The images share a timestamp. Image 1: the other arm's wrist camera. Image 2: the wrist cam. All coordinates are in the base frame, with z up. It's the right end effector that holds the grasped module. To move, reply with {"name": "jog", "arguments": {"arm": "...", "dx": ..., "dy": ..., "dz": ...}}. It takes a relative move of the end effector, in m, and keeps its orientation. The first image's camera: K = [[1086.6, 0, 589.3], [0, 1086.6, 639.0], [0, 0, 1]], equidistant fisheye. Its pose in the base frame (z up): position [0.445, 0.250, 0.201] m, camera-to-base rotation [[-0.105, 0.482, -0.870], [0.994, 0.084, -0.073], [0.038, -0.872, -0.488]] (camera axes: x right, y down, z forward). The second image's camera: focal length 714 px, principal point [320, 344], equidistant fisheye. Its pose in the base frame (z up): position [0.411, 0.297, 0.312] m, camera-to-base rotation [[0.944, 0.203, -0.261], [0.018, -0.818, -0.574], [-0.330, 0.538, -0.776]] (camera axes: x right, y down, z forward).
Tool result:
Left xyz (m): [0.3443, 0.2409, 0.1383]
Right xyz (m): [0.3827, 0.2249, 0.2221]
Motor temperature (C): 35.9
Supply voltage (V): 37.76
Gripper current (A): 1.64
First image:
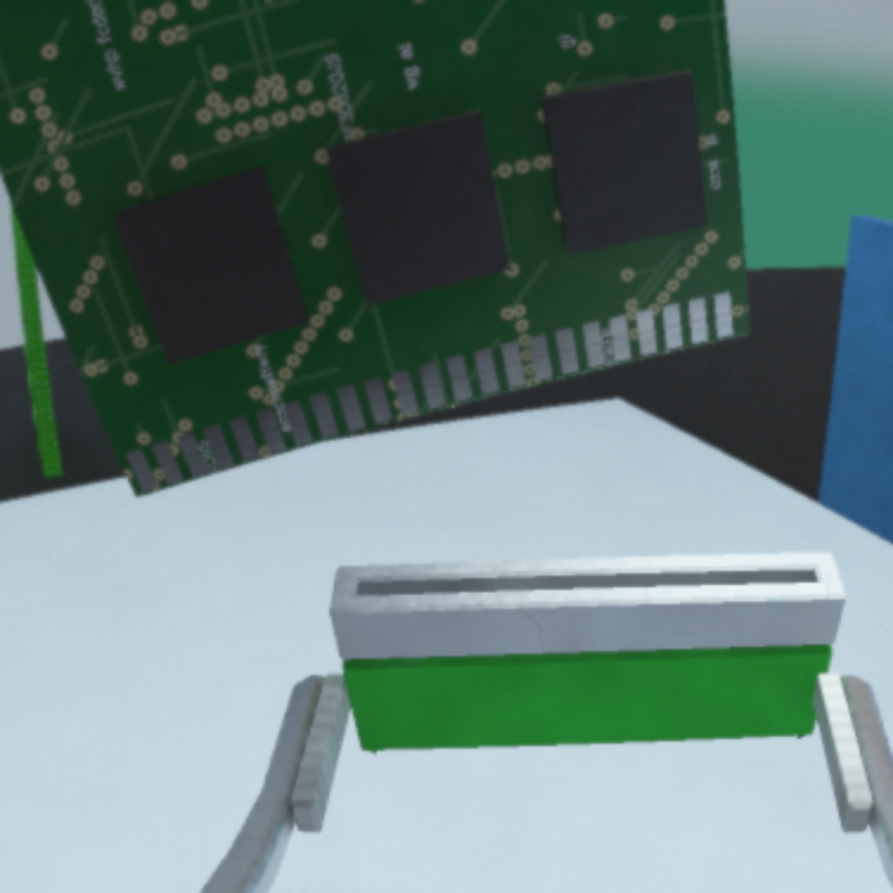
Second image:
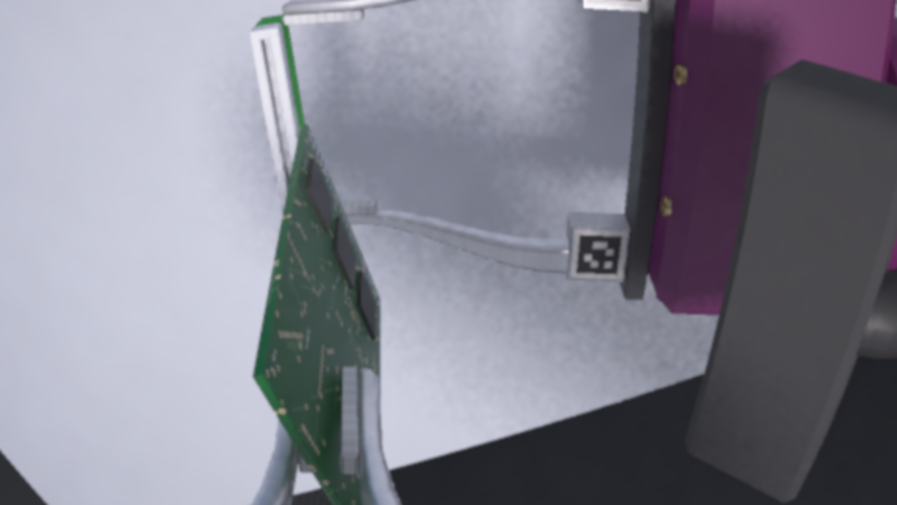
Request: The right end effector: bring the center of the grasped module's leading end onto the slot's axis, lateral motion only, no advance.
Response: {"name": "jog", "arguments": {"arm": "right", "dx": -0.0159, "dy": 0.0091, "dz": 0.0047}}
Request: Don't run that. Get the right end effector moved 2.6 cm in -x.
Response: {"name": "jog", "arguments": {"arm": "right", "dx": -0.0260, "dy": 0.0000, "dz": 0.0000}}
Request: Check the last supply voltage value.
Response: 37.76 V
